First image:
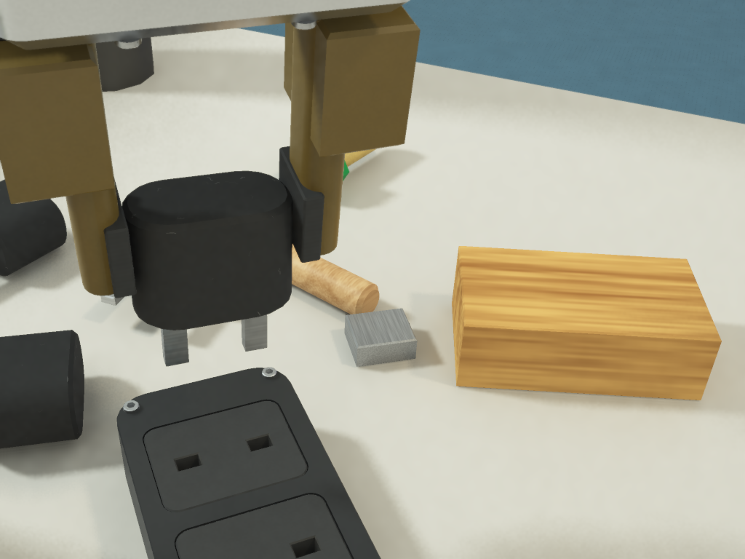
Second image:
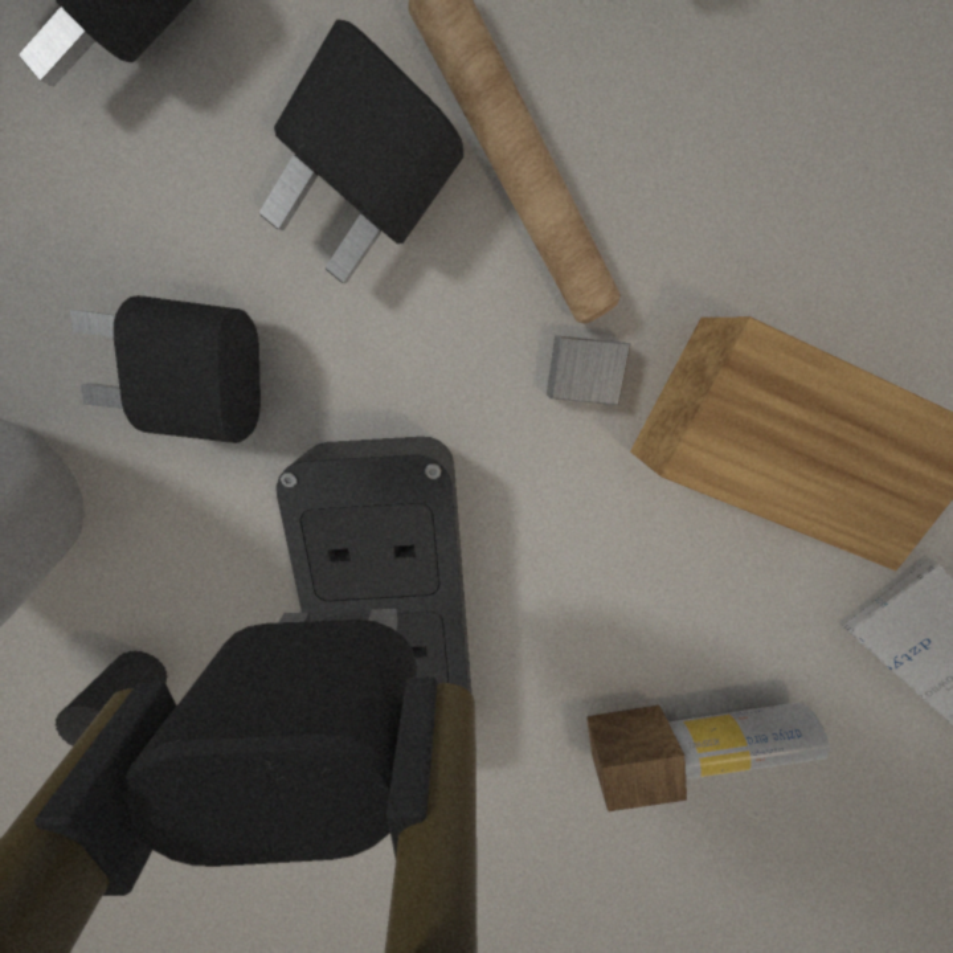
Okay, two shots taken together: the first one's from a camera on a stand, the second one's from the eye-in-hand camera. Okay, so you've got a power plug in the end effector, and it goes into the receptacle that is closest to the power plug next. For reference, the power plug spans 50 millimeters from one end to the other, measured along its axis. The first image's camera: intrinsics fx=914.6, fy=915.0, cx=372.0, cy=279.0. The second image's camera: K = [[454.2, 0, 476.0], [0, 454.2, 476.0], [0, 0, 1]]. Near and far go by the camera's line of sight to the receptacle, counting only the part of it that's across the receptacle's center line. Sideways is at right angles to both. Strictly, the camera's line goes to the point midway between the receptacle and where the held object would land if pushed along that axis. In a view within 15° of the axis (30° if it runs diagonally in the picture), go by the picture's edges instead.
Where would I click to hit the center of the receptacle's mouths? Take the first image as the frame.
[224, 451]
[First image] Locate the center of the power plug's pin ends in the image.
[216, 353]
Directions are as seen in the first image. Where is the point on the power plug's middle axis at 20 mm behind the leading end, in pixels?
[213, 295]
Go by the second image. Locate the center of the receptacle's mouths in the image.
[371, 554]
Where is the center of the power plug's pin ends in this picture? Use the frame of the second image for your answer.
[341, 616]
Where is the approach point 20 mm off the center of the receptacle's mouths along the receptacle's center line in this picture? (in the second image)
[358, 587]
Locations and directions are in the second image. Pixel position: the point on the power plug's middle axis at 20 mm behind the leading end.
[319, 671]
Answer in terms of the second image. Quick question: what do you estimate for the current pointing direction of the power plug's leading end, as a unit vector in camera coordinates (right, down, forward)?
[-0.04, -0.30, 0.95]
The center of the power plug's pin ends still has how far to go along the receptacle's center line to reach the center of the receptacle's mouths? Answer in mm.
36.9 mm
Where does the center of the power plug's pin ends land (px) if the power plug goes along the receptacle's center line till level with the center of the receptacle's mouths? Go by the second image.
[371, 548]
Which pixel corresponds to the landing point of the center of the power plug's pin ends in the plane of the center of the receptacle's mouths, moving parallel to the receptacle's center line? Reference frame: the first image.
[222, 446]
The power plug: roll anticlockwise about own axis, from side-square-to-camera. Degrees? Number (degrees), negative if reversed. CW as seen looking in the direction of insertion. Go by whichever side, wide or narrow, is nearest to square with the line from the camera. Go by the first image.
+11
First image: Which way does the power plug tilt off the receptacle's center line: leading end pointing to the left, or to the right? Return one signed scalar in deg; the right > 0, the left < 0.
-1
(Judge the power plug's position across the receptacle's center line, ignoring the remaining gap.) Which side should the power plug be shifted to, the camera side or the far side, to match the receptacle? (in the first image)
The camera side, 2.1 mm.
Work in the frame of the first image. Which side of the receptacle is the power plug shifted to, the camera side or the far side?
The far side, 2.1 mm.
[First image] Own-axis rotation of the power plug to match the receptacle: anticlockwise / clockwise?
Anticlockwise
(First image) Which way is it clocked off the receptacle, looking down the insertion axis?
Clockwise
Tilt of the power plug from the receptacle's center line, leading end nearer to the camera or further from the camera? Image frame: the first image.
Nearer
